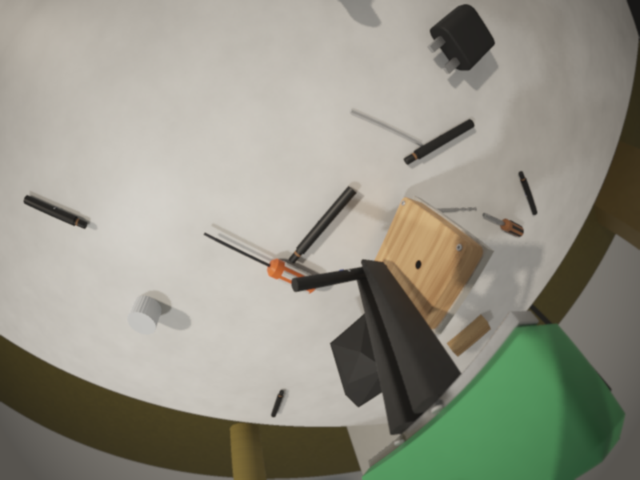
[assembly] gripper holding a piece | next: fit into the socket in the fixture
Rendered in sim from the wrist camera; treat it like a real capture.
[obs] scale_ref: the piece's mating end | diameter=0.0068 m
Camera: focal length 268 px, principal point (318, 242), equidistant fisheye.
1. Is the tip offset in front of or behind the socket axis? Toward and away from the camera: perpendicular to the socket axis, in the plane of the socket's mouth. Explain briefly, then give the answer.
Tip at (384, 268), socket at (418, 264)
Gap along the axis ≈ 10.9 mm
Pushed straight in, it lands at (395, 270)
Its miss has a component of 21.2 px away from the viewer
Scale that way ≈ 0.81 px/mm
Offset = 21.2 / 0.81 = 26.2 mm
=> behind
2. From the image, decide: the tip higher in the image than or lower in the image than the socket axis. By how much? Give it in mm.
7.0 mm lower
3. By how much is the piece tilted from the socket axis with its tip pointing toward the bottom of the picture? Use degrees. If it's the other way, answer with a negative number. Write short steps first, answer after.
Tip at (384, 268)
50 mm back along its center line: (333, 278)
If it were straight, that would be at (326, 258)
The difference has a component of 17.8 px toward the bottom of the picture
At about 1.46 px/mm, that's 17.8 / 1.46 = 12.2 mm
Its back end leans asin(12.2 / 50) = 14° that way, so its tip points toward the top of the picture
=> -14
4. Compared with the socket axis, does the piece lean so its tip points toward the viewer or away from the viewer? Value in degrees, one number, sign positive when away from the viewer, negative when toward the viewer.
14
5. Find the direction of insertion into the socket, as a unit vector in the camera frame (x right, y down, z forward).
[0.92, 0.18, 0.34]
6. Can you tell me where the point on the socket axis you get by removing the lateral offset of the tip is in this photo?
(406, 262)
